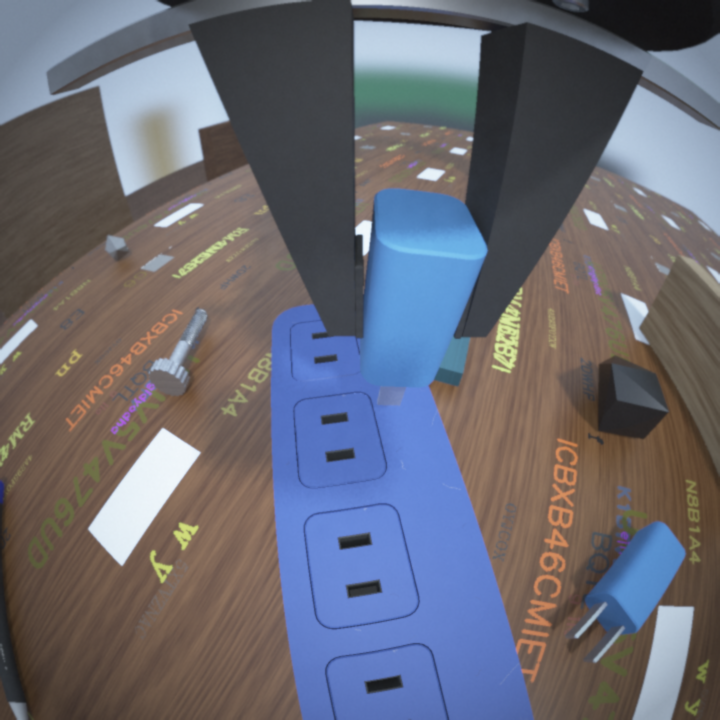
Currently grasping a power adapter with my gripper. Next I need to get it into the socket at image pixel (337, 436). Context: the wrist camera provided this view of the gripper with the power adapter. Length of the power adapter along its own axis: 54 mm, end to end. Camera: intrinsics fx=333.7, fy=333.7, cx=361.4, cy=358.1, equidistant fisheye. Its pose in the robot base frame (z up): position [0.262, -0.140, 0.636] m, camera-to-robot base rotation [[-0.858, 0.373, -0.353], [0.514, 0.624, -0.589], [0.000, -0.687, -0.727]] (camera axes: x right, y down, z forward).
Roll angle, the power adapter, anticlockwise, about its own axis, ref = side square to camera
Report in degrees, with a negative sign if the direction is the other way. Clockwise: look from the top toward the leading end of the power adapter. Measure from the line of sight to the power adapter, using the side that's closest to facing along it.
+14
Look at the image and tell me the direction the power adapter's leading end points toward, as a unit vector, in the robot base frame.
[0.00, -0.14, -0.99]
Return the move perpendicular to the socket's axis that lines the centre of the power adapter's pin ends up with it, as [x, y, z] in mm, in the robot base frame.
[18.3, 1.9, 0.0]
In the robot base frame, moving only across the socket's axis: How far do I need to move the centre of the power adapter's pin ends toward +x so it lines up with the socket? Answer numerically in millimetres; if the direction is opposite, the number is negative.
+18
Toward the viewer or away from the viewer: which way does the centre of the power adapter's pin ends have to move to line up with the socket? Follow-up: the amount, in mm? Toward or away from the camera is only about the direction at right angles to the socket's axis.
11 mm toward
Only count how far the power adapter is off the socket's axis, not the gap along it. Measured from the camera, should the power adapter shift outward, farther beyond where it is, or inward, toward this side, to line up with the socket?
Inward
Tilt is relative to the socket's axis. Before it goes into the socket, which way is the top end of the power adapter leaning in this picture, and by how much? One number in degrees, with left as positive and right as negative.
-4°
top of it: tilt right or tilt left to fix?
left
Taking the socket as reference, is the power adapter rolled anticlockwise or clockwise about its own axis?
clockwise
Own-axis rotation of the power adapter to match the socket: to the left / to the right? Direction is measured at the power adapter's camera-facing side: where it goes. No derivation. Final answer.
right
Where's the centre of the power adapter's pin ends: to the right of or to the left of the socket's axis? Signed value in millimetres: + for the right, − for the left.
+15
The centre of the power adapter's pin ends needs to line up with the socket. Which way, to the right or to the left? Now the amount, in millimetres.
15 mm left
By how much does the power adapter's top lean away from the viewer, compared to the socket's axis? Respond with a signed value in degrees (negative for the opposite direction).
-7
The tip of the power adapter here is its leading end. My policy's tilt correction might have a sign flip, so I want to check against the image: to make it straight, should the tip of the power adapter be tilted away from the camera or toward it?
The tip should be tilted toward the camera.
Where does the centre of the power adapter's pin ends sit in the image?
(387, 384)
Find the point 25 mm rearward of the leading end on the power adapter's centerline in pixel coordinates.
(402, 326)
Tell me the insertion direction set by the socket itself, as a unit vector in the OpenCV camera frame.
[0.00, 0.69, 0.73]
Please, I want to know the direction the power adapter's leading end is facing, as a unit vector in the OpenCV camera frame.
[-0.07, 0.59, 0.80]
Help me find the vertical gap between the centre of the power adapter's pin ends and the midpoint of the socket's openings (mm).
11
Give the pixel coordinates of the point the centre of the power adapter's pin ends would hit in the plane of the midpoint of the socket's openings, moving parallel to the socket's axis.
(385, 405)
